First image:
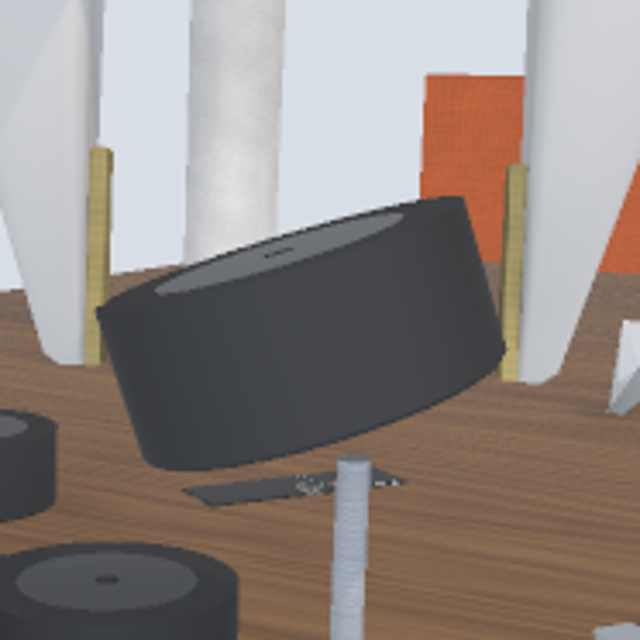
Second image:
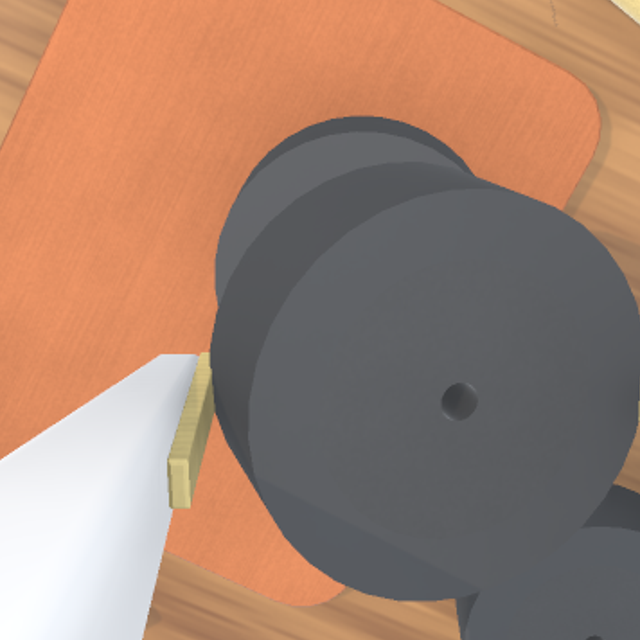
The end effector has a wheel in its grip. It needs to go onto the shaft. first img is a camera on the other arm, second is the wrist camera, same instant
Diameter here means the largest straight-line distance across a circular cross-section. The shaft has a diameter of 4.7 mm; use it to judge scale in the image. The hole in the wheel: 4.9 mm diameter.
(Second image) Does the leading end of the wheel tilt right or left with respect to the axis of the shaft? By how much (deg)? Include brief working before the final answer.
Leading end at x=395, y=348
20 mm back along its center line: x=453, y=396
If it were straight, that would be at x=400, y=402
The difference has a component of 53.6 px right
At about 8.25 px/mm, that's 53.6 / 8.25 = 6.5 mm
Its back end leans asin(6.5 / 20) = 19° that way, so its leading end points left
So: left, 19 degrees
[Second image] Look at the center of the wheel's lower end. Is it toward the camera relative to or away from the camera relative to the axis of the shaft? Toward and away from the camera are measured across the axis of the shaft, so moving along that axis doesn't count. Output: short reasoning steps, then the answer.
The second image: leading end at x=395, y=348, shaft at x=363, y=347
The first image: leading end at x=325, y=403, shaft at x=353, y=458
Let g be the gap along the axis, d the offset away from the second image's camera, and s the offset to the right in the second image
s ≈ 4.4 mm
In the second image it looks 0.2 mm out along the axis: 0.32 g + 0.95 d - 0.04 s = 0.2
In the first image it looks 7.5 mm out along the axis: 0.97 g + 0.23 d - 0.02 s = 7.5
Solving: g = 8.4 mm, d = -2.4 mm
So: toward
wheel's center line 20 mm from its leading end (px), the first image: x=283, y=264
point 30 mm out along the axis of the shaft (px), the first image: x=362, y=246
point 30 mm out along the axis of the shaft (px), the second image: x=365, y=428
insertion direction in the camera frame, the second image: [-0.02, -0.23, 0.97]
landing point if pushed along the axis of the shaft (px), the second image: x=393, y=329
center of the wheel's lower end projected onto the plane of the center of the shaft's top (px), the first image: x=323, y=462
